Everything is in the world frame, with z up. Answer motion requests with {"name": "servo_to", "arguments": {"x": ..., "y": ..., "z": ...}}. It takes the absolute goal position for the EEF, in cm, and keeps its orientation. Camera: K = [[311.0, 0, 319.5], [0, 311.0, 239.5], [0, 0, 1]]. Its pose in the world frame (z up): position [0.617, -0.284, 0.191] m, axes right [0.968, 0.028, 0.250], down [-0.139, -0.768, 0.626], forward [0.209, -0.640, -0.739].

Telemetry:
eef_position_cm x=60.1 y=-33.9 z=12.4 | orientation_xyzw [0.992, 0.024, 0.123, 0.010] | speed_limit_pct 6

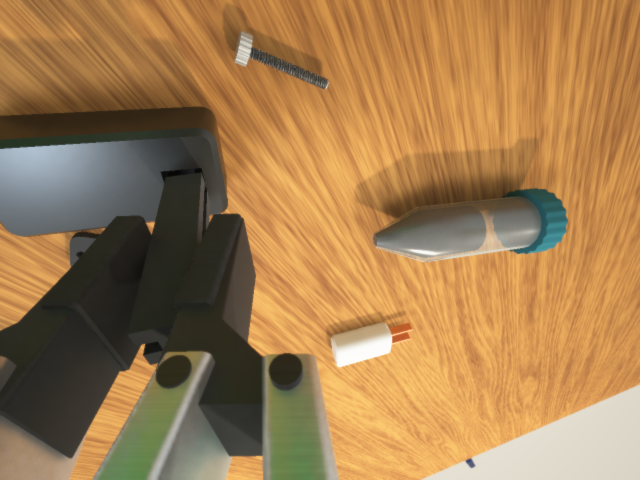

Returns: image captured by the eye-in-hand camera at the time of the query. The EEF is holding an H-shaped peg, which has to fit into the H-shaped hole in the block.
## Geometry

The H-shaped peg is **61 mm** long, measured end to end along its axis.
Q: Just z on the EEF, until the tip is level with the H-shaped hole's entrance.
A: {"name": "servo_to", "arguments": {"x": 60.1, "y": -33.9, "z": 12.3}}

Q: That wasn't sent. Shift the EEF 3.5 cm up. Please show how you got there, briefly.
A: Now at x=60.1 y=-33.9 z=12.4
Move by x=0.0 y=0.0 z=3.5
x: 60.1 + 0.0 = 60.1
y: -33.9 + 0.0 = -33.9
z: 12.4 + 3.5 = 15.9
Final answer: {"name": "servo_to", "arguments": {"x": 60.1, "y": -33.9, "z": 15.9}}
